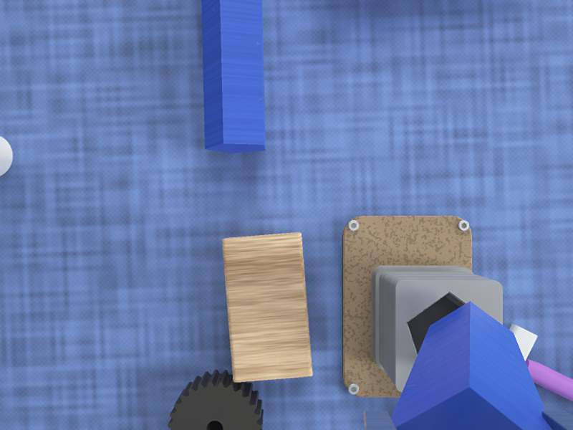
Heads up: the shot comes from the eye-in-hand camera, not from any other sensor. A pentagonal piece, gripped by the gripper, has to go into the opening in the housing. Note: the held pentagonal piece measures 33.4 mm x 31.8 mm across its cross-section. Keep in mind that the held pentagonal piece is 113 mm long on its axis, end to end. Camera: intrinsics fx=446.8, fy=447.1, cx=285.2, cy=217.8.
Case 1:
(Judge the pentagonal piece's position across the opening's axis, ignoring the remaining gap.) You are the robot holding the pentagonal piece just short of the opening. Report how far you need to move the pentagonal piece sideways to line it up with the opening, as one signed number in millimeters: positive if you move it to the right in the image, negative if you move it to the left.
-5.7 mm
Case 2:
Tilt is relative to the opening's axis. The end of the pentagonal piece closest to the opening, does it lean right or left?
It leans right.
